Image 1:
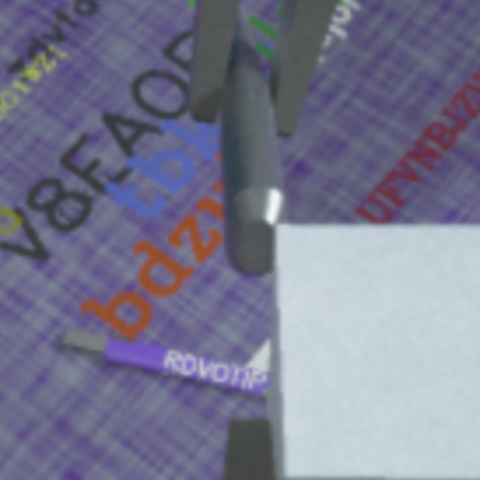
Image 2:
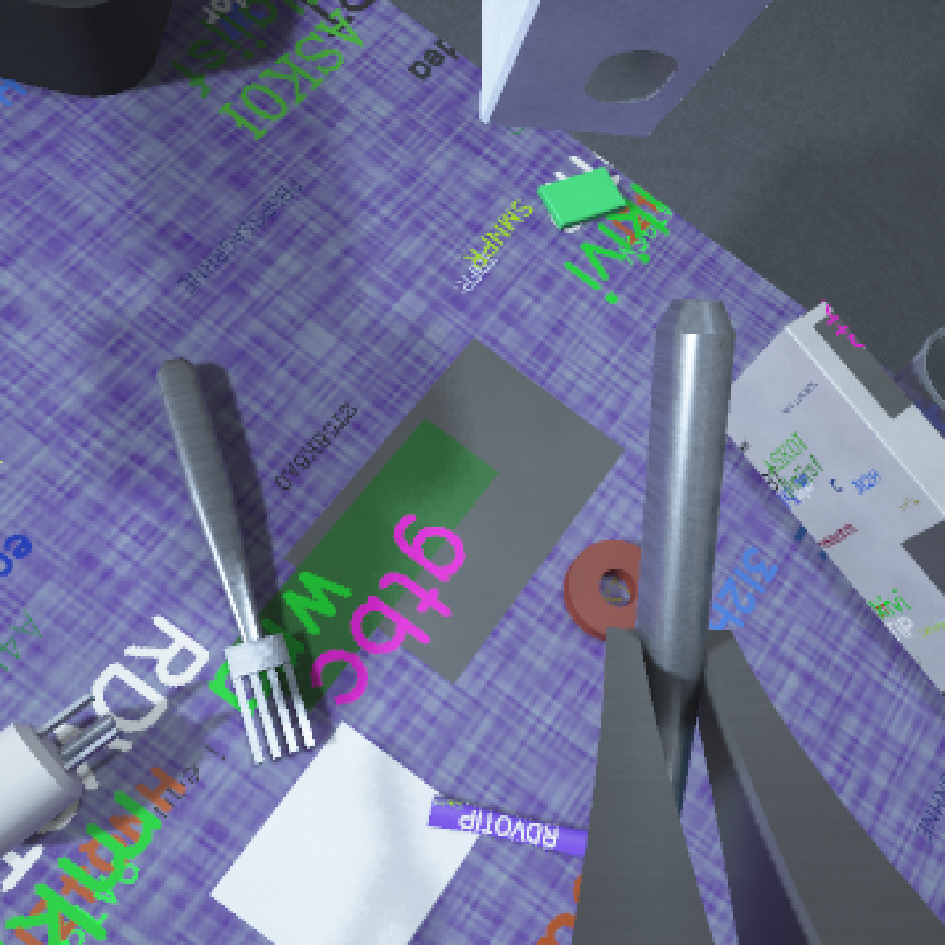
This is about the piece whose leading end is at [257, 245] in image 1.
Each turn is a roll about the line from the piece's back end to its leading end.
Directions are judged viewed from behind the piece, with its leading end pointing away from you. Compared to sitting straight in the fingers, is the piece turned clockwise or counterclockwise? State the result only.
clockwise

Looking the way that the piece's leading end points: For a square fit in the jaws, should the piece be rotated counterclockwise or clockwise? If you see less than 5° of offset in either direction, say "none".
counterclockwise

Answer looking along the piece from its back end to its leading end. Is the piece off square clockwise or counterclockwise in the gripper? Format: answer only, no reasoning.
clockwise
